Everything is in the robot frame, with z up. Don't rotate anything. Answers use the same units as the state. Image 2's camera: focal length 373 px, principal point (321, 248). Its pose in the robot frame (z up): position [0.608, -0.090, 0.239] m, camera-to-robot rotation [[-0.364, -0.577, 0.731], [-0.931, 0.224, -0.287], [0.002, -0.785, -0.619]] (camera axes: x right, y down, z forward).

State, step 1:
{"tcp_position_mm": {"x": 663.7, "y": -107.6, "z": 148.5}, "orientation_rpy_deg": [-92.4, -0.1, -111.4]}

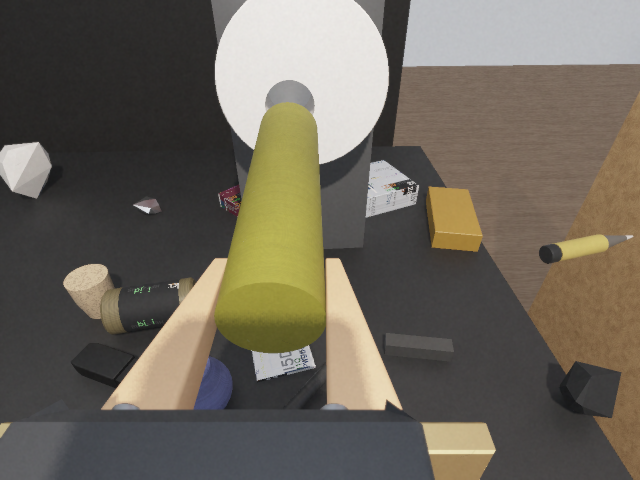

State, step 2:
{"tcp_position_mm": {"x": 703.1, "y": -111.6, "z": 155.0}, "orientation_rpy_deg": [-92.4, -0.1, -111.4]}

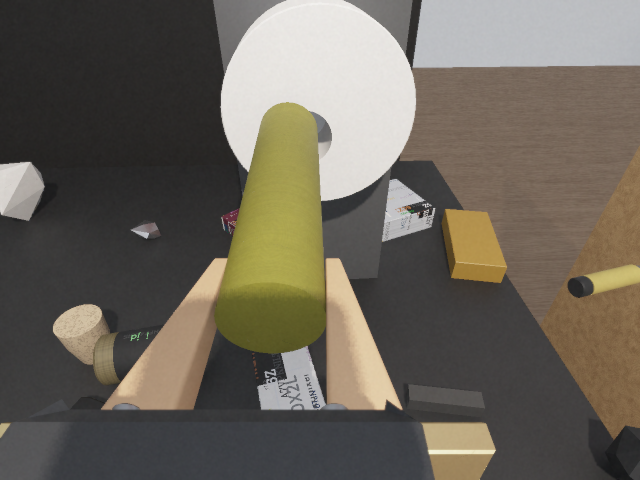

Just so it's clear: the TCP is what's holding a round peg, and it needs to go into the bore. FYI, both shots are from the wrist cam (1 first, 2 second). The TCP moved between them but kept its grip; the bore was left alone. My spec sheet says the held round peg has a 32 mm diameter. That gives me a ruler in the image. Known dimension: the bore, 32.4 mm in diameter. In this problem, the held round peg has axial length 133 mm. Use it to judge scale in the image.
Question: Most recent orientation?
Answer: [-92.4, -0.1, -111.4]
